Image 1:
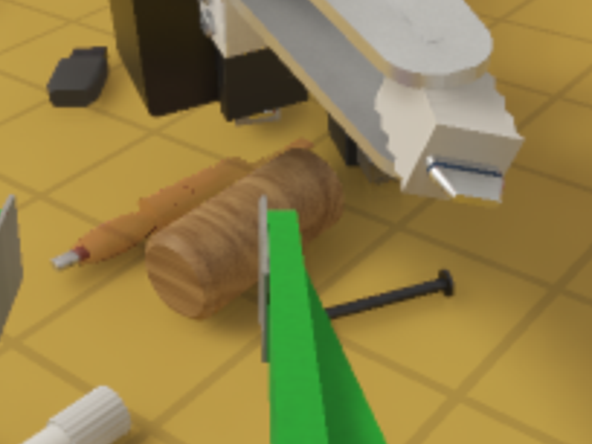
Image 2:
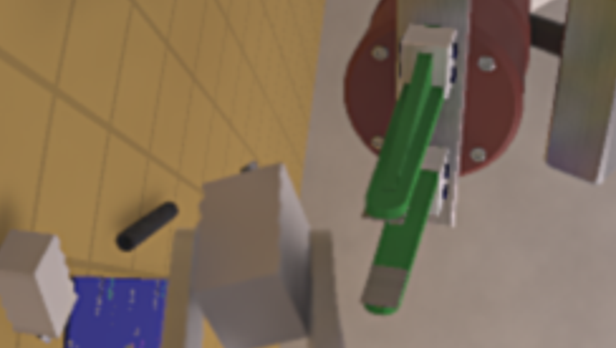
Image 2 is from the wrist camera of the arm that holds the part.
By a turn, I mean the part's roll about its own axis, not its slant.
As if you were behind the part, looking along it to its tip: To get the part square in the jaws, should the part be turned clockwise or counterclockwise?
Clockwise
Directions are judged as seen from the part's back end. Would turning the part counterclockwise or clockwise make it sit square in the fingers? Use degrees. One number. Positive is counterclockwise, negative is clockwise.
-19
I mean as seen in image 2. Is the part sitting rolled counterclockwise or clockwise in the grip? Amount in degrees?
19° counterclockwise
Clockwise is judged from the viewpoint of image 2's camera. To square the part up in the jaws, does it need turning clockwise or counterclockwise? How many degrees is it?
19° clockwise
